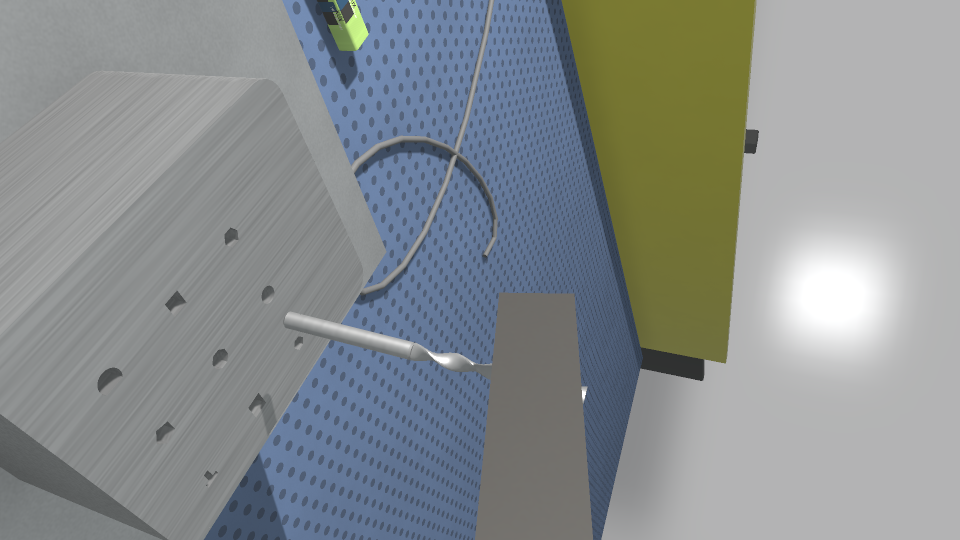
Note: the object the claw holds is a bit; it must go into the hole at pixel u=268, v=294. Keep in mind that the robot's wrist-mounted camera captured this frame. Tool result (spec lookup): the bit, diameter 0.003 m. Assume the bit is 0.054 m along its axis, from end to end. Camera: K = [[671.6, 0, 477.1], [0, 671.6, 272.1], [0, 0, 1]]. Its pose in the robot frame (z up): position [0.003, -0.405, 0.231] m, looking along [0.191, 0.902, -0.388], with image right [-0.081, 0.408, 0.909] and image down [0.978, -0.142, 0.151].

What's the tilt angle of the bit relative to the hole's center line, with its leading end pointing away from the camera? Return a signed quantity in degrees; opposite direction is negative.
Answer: -9
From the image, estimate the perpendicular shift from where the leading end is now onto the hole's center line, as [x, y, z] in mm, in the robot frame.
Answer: [-2.1, 5.3, 0.0]
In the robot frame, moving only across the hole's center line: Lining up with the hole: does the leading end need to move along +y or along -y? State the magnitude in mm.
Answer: 5.3 mm +y
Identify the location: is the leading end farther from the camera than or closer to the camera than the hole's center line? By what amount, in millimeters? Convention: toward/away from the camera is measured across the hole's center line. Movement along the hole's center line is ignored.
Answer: 4.3 mm closer
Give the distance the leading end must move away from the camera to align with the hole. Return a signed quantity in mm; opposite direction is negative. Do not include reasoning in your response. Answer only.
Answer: 4.3
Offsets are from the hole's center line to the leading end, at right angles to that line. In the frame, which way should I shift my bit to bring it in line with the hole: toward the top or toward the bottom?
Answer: top
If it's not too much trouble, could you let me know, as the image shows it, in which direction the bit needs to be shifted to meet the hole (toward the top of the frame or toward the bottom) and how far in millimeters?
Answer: Toward the top of the frame, 3.7 mm
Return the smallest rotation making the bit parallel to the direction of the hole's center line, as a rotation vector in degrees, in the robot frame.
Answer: [8, -4, 0]
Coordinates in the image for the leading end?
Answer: (287, 319)
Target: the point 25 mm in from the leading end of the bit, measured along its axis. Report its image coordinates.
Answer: (417, 352)
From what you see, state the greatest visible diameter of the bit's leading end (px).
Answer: 17
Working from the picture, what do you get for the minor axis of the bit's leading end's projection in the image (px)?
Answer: 8
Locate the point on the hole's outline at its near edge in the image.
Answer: (262, 293)
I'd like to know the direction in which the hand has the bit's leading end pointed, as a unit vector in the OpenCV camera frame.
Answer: [-0.95, -0.21, 0.25]
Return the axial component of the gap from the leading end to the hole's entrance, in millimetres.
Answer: 9.0
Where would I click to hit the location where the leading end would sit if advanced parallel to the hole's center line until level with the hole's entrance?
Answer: (247, 310)
